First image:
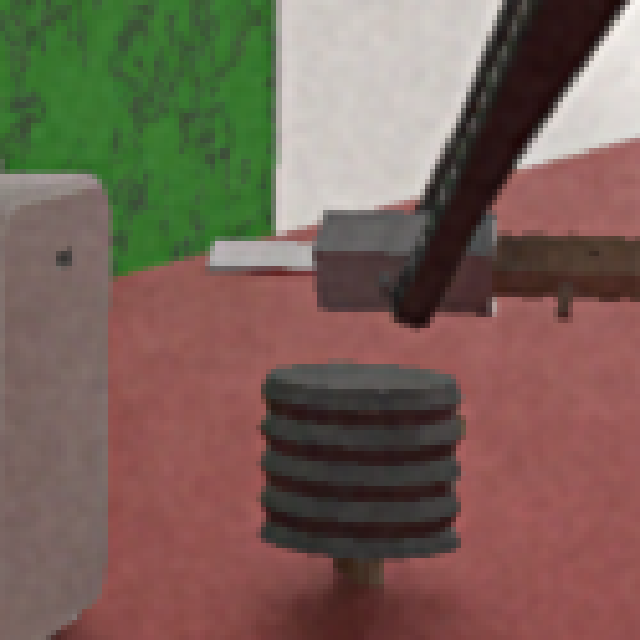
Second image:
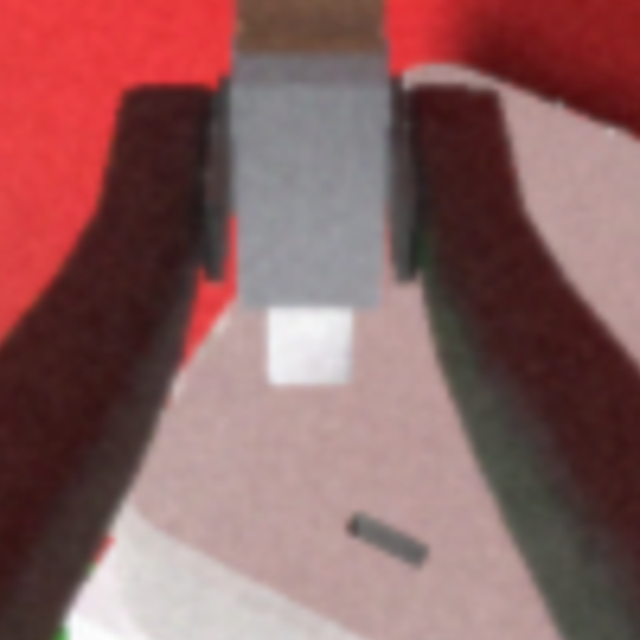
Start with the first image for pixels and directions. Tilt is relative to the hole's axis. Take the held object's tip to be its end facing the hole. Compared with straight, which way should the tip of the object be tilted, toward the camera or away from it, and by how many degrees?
Away from the camera, 2°
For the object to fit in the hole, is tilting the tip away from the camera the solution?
Yes
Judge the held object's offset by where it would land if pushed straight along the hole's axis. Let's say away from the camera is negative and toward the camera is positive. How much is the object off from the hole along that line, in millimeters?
-8 mm
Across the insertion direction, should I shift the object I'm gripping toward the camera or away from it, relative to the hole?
I should shift it toward the camera.
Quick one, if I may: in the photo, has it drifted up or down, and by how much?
Up, 1 mm
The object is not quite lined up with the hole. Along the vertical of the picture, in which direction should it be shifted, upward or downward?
Downward
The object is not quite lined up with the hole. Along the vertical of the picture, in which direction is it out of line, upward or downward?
Upward
